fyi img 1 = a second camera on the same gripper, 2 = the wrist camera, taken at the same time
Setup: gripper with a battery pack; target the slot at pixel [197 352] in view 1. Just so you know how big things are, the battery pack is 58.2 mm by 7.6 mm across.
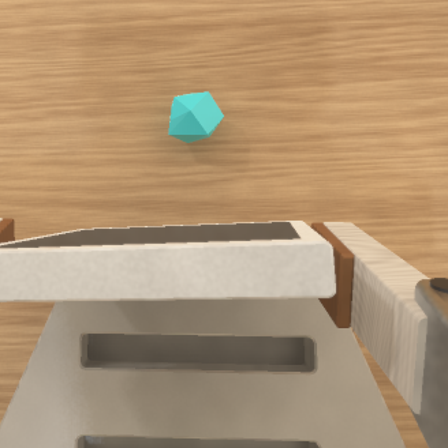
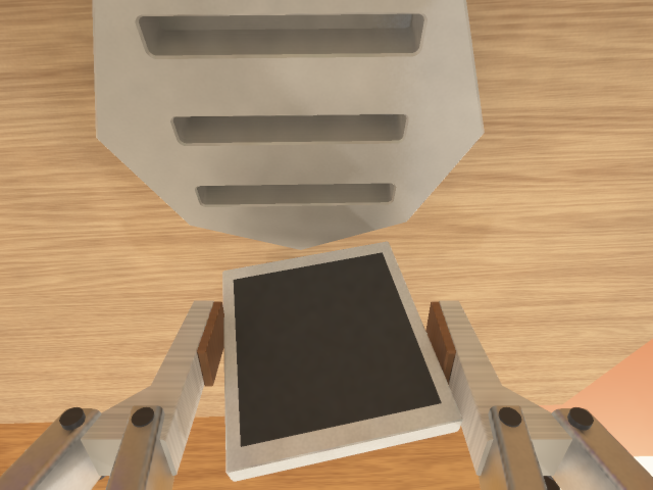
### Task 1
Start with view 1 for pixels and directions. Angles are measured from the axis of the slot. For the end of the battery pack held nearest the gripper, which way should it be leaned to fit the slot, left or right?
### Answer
right

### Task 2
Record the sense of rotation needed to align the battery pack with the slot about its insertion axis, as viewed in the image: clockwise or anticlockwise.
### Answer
clockwise

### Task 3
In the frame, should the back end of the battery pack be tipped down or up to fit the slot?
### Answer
up

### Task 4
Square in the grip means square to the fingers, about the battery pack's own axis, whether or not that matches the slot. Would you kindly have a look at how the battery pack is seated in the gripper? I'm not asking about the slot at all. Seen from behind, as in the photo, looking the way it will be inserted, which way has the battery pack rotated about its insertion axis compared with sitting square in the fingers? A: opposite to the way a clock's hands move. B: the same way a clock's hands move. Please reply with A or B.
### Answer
A

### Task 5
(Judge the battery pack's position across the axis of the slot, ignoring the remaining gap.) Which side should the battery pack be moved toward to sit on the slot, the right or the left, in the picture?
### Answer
right

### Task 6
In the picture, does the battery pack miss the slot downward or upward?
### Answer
It misses upward in the picture.

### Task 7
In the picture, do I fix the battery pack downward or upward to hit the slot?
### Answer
Fix it downward in the picture.
